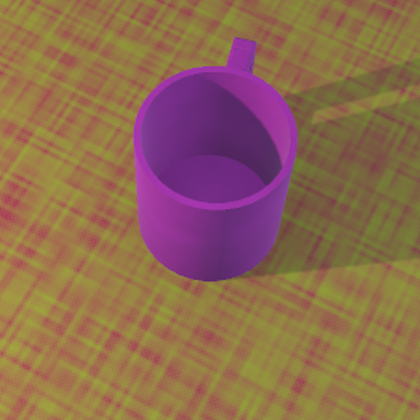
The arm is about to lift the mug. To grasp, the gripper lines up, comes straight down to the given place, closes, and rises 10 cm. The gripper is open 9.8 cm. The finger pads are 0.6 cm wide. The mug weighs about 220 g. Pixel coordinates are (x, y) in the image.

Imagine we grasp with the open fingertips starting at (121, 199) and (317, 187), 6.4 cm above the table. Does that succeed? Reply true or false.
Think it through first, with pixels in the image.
Way in: clear.
The fingers overlap it by 2.9 cm from their tips.
Width at the pads: 7.1 cm
Once gripped, the pads press on it about 20° from head-on.
Weight: about 220 g
Center of mass: (214, 173), 2.3 cm horizontally from the middle of where it's gripped
The pads can hold that.
Answer: true
